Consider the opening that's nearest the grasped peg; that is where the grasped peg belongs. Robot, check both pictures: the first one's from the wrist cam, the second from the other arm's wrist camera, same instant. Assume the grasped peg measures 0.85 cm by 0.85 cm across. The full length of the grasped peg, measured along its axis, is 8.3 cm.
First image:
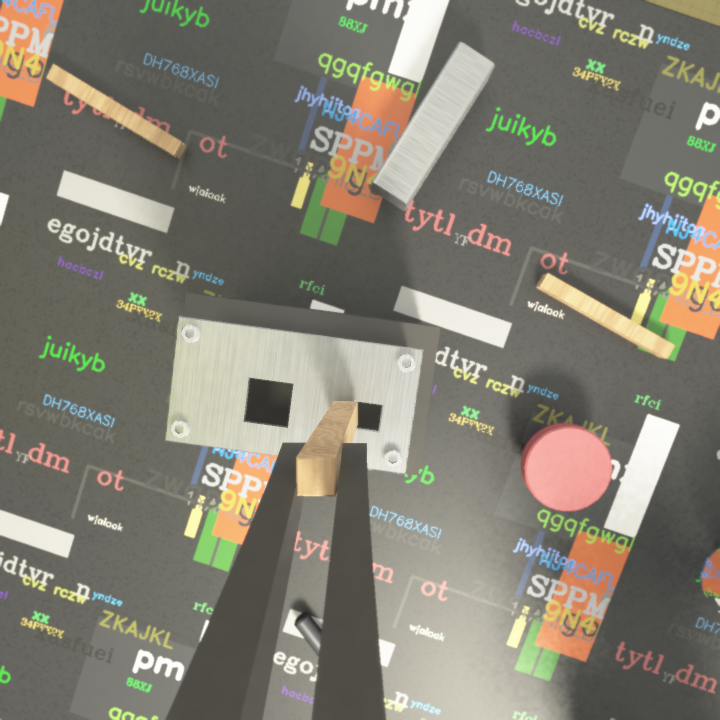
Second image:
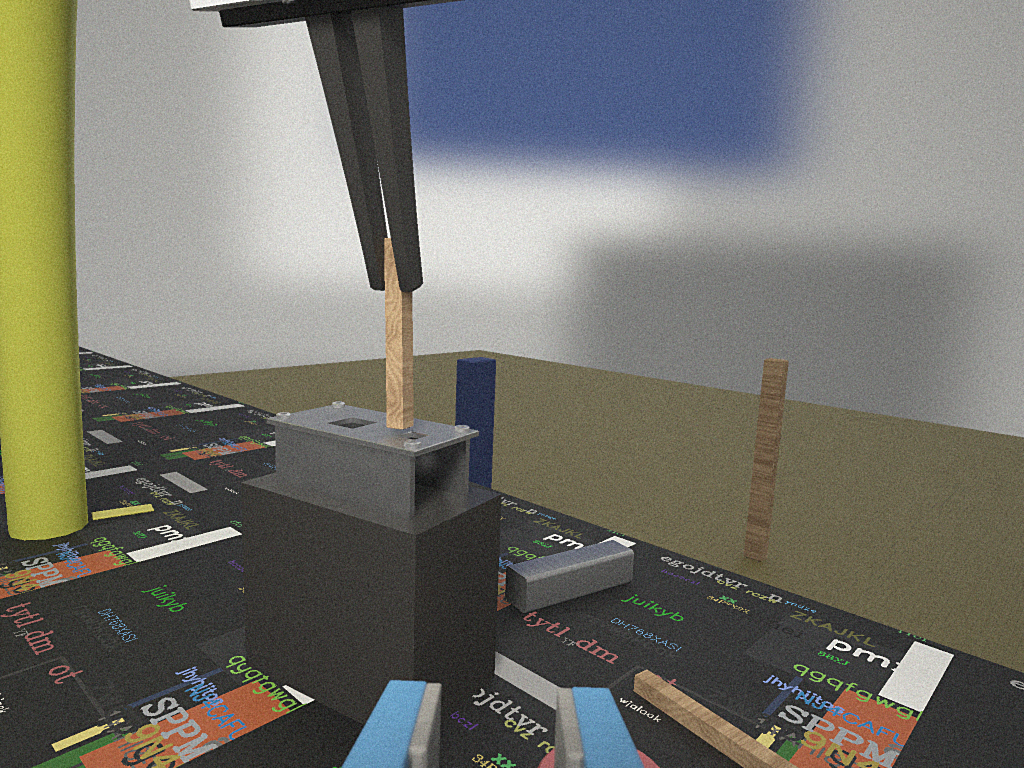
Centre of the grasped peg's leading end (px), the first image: (345, 412)
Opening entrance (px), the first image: (367, 416)
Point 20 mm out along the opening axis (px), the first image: (366, 427)
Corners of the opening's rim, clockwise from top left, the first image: (355, 401), (382, 405), (378, 431), (352, 427)
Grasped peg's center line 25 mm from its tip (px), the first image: (339, 426)
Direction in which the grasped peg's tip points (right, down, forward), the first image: [0.05, -0.08, 1.00]
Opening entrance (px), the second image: (412, 435)
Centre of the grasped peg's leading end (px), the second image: (400, 427)
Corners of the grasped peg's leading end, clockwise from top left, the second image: (386, 428), (397, 424), (413, 426), (403, 430)
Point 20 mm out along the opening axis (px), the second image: (413, 390)
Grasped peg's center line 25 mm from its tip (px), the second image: (399, 371)
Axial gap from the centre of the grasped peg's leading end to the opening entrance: 2.4 mm
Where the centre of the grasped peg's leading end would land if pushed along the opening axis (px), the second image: (400, 432)
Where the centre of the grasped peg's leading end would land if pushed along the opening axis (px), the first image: (346, 411)

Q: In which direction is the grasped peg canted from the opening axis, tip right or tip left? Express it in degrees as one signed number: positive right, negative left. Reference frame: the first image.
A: 2

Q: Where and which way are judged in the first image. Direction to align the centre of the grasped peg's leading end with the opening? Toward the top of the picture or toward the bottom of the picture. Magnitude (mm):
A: 1.8 mm down

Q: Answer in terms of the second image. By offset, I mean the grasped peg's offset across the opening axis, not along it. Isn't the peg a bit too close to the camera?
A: No

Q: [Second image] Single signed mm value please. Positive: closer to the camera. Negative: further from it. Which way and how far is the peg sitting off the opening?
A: -5.6
